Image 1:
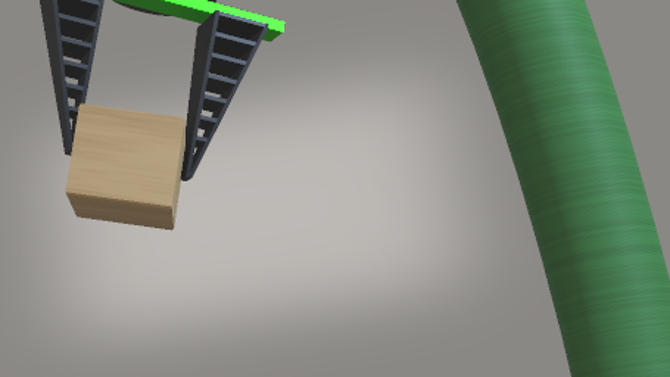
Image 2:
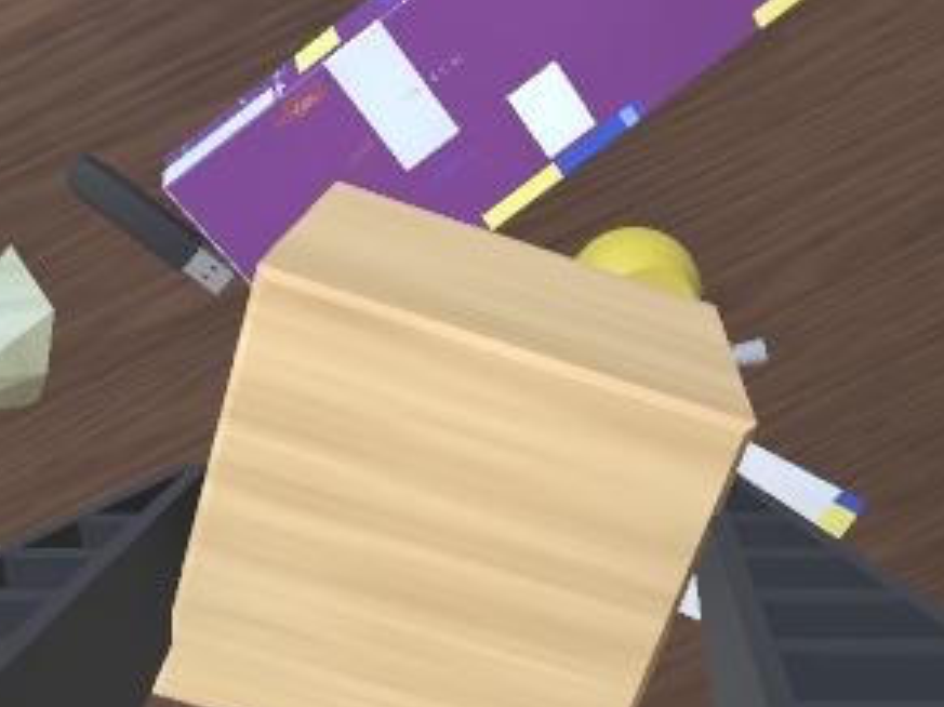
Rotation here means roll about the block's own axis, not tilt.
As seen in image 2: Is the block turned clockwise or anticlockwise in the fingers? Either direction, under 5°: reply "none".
clockwise
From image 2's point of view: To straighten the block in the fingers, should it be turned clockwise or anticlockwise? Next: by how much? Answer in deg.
19° anticlockwise
